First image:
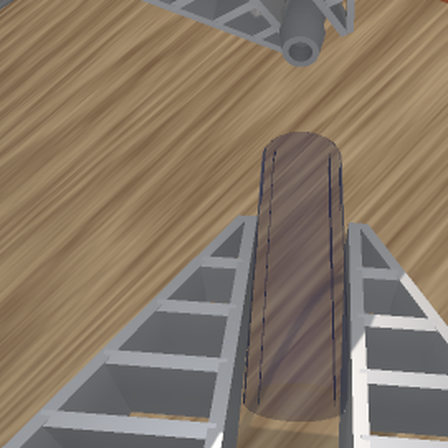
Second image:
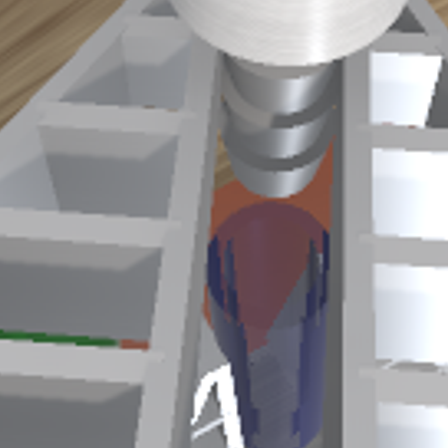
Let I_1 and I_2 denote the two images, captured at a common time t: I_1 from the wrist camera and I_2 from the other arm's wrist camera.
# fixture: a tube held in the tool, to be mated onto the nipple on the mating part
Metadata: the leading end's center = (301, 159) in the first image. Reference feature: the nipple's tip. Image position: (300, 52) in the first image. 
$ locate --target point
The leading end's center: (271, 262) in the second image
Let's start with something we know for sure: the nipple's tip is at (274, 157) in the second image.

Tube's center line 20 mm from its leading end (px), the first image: (299, 254)
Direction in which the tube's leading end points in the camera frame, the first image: [0.03, -0.78, 0.63]
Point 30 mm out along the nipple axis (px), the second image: (265, 300)
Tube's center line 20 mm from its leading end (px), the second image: (273, 334)
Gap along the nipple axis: 27.0 mm
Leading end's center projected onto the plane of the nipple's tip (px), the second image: (280, 128)
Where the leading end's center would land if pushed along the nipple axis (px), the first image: (309, 61)
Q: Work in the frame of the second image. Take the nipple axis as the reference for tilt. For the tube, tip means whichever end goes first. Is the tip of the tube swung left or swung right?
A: It's swung left.
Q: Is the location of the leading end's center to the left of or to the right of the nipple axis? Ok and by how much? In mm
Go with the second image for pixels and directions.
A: Right, 0.3 mm
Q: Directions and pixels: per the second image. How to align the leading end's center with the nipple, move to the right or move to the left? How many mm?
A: Left, 0.3 mm
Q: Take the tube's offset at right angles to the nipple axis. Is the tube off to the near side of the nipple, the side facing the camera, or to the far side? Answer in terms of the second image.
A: far
